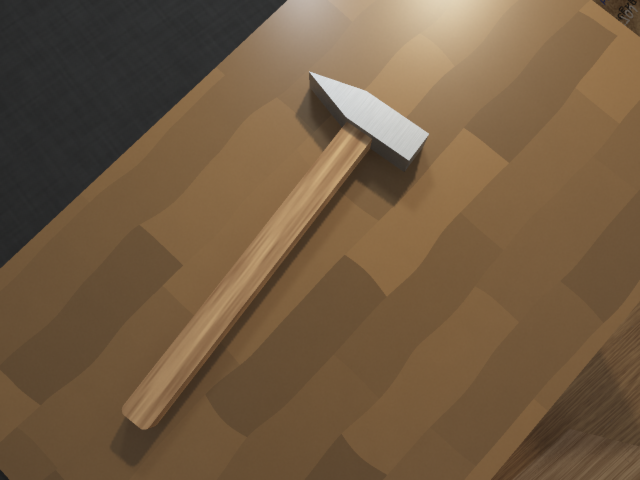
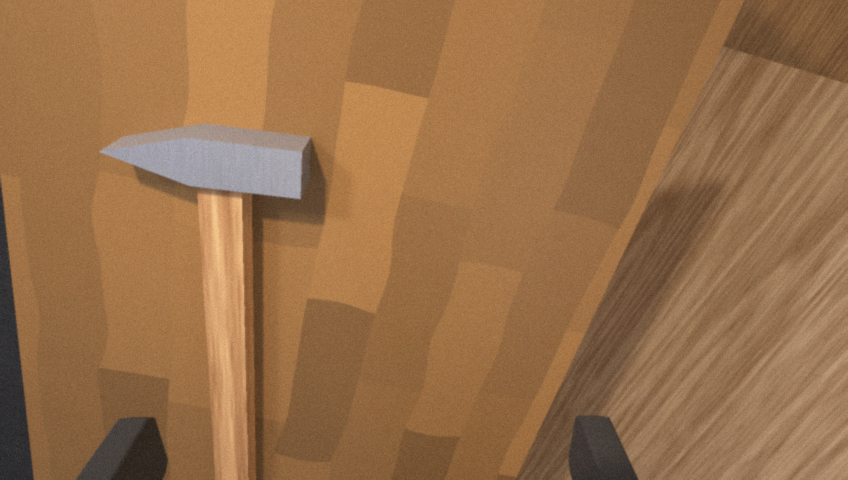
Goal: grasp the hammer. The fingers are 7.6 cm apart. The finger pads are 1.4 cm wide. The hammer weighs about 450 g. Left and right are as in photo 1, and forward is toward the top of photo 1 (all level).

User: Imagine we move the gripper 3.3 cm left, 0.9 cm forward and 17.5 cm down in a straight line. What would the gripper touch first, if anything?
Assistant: Nothing
